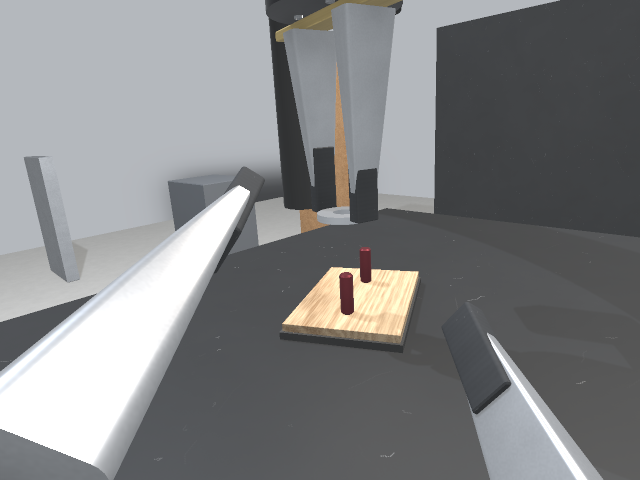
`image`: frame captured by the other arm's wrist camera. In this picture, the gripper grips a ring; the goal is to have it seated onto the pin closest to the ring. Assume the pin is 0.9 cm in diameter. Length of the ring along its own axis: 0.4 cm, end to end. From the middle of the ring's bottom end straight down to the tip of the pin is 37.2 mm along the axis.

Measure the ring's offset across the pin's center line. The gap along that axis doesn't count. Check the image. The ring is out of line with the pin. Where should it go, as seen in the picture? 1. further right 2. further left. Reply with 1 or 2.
2
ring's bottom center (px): [345, 218]
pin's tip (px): [345, 273]
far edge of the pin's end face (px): [345, 272]
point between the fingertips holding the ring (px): [343, 215]
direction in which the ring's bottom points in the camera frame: [0.06, 0.96, 0.26]
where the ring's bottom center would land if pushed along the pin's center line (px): [347, 274]
